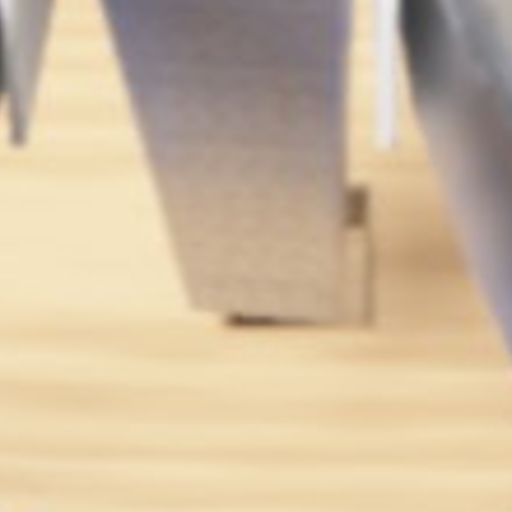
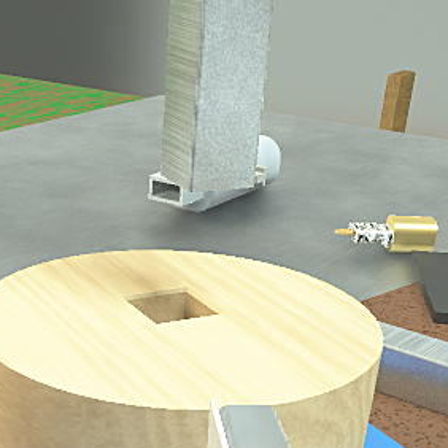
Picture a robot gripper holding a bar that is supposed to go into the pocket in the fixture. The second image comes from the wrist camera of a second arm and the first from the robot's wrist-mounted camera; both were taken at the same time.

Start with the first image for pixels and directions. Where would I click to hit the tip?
[267, 242]
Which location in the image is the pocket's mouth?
[297, 256]
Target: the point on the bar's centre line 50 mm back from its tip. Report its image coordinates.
[253, 100]
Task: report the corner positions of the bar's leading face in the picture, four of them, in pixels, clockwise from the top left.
[197, 163], [348, 173], [339, 321], [184, 311]
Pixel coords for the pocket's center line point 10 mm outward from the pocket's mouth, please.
[296, 236]
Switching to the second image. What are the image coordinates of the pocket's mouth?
[172, 304]
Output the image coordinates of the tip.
[206, 180]
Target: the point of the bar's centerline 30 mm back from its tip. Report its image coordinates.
[219, 21]
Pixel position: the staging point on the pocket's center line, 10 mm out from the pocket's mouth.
[175, 261]
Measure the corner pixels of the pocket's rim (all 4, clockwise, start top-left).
[125, 297], [186, 288], [221, 312], [157, 322]
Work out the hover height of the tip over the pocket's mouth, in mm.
28 mm
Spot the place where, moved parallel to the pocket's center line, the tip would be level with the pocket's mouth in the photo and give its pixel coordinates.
[196, 306]
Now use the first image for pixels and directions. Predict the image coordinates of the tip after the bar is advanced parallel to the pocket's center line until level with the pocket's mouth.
[273, 296]
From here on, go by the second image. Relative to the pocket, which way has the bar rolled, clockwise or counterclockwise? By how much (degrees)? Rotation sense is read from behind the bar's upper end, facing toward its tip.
Clockwise, 4 degrees
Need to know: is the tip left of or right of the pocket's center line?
Right
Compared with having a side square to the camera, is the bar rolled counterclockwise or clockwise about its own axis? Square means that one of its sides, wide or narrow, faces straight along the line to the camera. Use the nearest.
Counterclockwise
